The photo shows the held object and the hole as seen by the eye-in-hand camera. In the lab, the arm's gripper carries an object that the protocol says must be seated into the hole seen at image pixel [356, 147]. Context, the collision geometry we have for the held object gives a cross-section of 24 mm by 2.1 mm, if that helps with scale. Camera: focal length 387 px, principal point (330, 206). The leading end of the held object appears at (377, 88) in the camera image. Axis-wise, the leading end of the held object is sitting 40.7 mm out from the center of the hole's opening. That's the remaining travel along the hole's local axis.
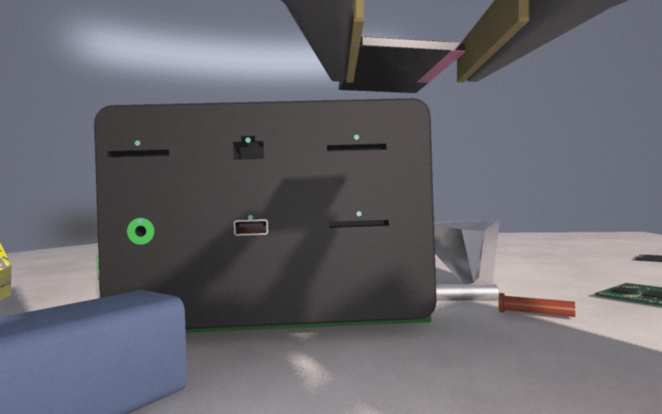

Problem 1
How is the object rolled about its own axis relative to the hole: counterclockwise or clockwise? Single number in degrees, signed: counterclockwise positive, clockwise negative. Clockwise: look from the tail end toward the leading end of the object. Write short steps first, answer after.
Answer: Across its leading end, its midline runs from (338, 86) to (415, 90)
Matched to the hole, that would run from (338, 88) to (415, 88)
So it's rolled about 2° clockwise
=> -2

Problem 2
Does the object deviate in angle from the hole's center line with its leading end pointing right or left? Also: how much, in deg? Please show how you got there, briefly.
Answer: Leading end at (377, 88)
30 mm back along its center line: (411, 47)
If it were straight, that would be at (398, 47)
The difference has a component of 13.7 px right
At about 4.39 px/mm, that's 13.7 / 4.39 = 3.1 mm
Its tail end leans asin(3.1 / 30) = 6° that way, so its leading end points left
=> left, 6 degrees

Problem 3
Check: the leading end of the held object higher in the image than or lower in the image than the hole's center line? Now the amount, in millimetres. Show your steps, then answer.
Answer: Leading end at (377, 88), hole at (356, 147)
Gap along the axis ≈ 40.7 mm
Pushed straight in, it lands at (362, 119)
Its miss has a component of 28.4 px up in the image
Scale that way ≈ 2.45 px/mm
Offset = 28.4 / 2.45 = 11.6 mm
=> higher, 11.6 mm

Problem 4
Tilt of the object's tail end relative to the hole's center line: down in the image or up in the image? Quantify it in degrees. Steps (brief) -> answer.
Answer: Leading end at (377, 88)
30 mm back along its center line: (411, 47)
If it were straight, that would be at (398, 47)
The difference has a component of 0.4 px up in the image
At about 4.43 px/mm, that's 0.4 / 4.43 = 0.1 mm
Its tail end leans asin(0.1 / 30) = 0° that way
=> 0 degrees

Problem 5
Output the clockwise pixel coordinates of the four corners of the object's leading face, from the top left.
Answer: (338, 83), (415, 86), (415, 93), (338, 90)

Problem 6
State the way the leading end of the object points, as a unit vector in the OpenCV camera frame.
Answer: [-0.14, 0.00, 0.99]
